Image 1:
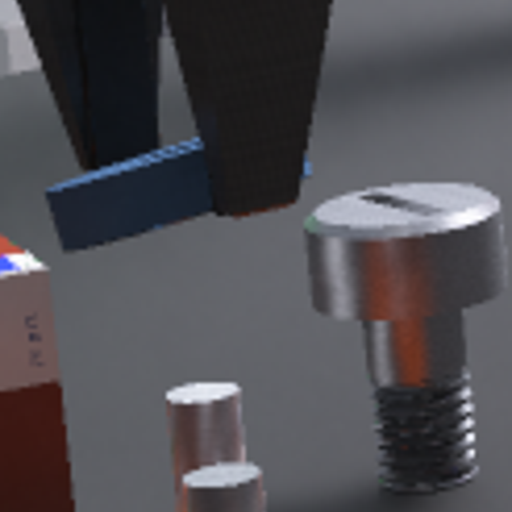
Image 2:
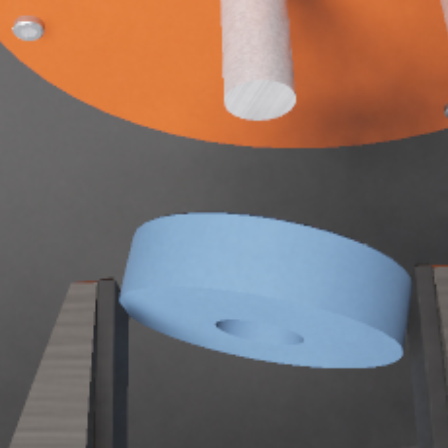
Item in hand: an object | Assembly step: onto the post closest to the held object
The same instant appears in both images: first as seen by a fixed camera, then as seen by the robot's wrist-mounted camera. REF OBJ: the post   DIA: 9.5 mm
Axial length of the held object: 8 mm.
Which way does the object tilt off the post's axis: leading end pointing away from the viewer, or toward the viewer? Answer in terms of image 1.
toward
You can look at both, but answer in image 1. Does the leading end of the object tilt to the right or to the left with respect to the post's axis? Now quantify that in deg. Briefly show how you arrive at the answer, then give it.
Leading end at [188, 213]
10 mm back along its center line: [165, 139]
If it were straight, that would be at [180, 137]
The difference has a component of 14.7 px to the left
At about 7.81 px/mm, that's 14.7 / 7.81 = 1.9 mm
Its tail end leans asin(1.9 / 10) = 11° that way, so its leading end points to the right
Answer: 11° right
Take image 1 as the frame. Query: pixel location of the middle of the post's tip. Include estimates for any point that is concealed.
[201, 392]
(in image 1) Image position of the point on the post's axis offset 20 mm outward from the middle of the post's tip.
[186, 243]
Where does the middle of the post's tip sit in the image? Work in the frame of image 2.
[260, 100]
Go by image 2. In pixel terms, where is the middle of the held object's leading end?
[272, 265]
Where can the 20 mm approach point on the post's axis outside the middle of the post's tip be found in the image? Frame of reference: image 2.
[268, 238]
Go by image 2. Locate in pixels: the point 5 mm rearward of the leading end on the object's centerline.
[264, 305]
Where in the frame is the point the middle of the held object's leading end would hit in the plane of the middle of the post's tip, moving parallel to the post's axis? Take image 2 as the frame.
[261, 98]
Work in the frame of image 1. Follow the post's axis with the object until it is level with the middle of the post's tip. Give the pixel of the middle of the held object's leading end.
[207, 391]
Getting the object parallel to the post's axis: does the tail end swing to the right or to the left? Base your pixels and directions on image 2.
right
